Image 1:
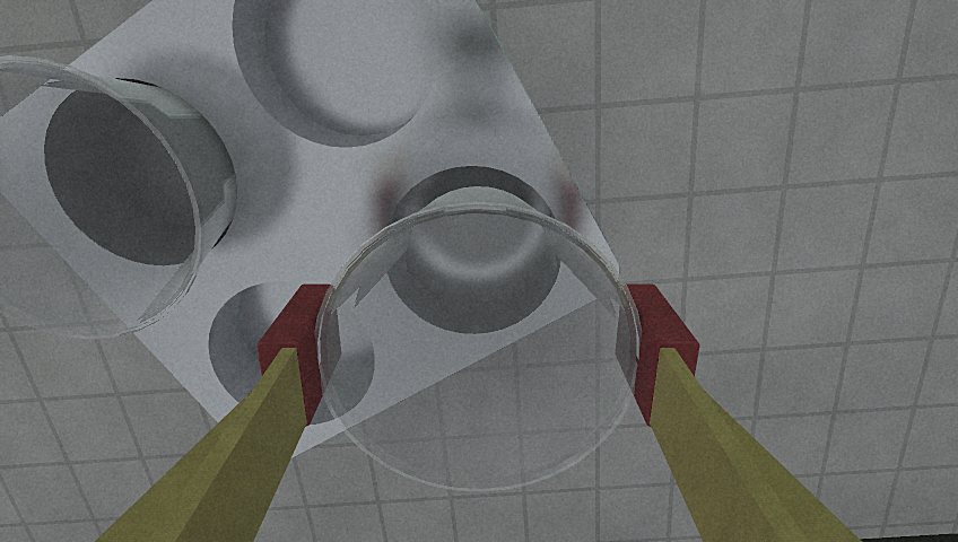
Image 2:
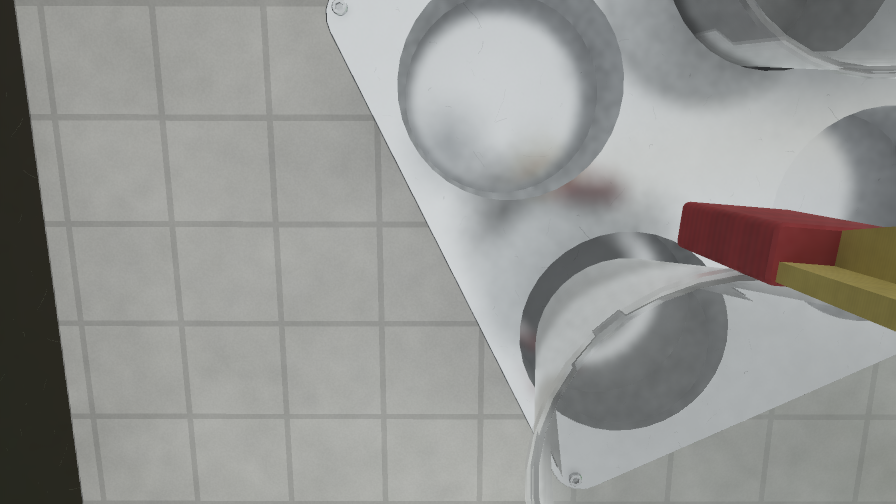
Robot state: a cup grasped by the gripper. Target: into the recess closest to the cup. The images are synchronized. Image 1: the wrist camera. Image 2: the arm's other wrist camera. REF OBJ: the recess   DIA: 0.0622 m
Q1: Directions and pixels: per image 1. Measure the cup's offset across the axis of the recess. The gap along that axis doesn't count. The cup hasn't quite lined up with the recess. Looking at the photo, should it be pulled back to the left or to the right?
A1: It should be pulled back to the left.
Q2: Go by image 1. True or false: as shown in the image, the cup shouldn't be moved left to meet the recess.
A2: False
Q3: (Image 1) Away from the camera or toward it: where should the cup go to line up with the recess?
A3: Toward it
